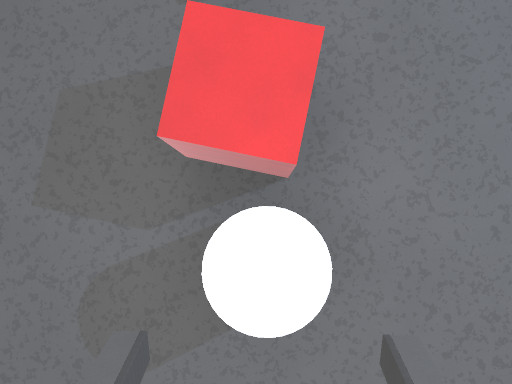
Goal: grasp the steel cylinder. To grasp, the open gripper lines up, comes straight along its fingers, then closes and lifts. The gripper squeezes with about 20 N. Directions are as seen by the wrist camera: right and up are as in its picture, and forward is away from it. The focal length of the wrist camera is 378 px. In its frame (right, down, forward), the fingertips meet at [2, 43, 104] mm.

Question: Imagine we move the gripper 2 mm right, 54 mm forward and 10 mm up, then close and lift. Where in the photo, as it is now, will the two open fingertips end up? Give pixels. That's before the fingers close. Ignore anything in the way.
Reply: [190, 269] and [343, 270]

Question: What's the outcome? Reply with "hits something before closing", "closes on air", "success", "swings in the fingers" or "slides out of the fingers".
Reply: success

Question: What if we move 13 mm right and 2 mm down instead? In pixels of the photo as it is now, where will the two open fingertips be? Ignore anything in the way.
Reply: [195, 351] and [427, 355]

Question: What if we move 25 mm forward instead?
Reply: [169, 315] and [356, 318]

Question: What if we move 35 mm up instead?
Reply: [149, 218] and [380, 220]

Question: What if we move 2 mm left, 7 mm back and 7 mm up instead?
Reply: [132, 329] and [380, 333]
